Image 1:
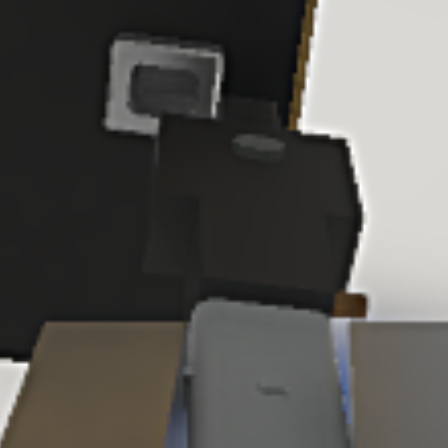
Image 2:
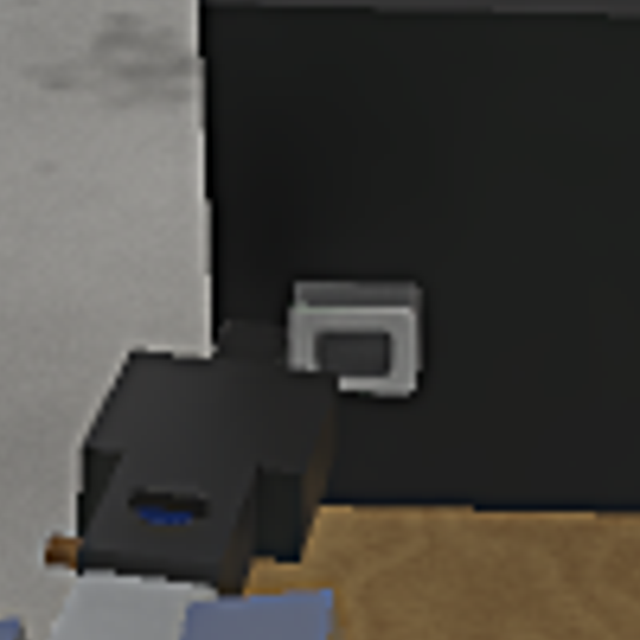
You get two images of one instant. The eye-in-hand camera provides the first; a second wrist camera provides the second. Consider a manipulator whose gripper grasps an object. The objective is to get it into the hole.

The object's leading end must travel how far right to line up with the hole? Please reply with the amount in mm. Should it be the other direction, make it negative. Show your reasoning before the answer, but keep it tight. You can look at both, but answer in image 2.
Tip at (257, 345), hole at (353, 352)
Gap along the axis ≈ 0.7 mm
Pushed straight in, it lands at (258, 339)
Its miss has a component of 96.2 px left
Scale that way ≈ 11.75 px/mm
Offset = 96.2 / 11.75 = 8.2 mm
=> +8.2
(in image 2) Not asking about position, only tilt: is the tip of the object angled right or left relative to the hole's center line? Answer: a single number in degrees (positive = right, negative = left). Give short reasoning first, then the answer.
Tip at (257, 345)
30 mm back along its center line: (165, 564)
If it were straight, that would be at (203, 625)
The difference has a component of 45.9 px left
At about 14.06 px/mm, that's 45.9 / 14.06 = 3.3 mm
Its rear end leans asin(3.3 / 30) = 6° that way, so its tip points right
=> +6
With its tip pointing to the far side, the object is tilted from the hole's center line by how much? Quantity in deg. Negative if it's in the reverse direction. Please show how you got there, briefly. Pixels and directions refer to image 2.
If it were straight, the object would be seen about 41° from end-on
It's seen about 32° from end-on
Its rear end leans 41 - 32 = 9° to the near side, so its tip points to the far side
=> +9
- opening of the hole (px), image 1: (162, 92)
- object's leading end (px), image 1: (244, 117)
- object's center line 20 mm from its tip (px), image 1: (252, 225)
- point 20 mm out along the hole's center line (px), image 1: (141, 157)
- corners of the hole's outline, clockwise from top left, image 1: (131, 62), (200, 71), (193, 122), (125, 113)
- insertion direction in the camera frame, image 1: [-0.01, -0.25, 0.97]
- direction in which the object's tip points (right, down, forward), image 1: [-0.07, -0.42, 0.90]
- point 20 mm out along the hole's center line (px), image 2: (330, 528)
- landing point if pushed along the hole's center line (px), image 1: (244, 115)
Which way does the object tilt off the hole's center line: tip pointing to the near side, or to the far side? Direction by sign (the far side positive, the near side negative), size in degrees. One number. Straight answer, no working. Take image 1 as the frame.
-9
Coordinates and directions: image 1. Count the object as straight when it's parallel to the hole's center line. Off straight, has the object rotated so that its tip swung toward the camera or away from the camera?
Toward the camera
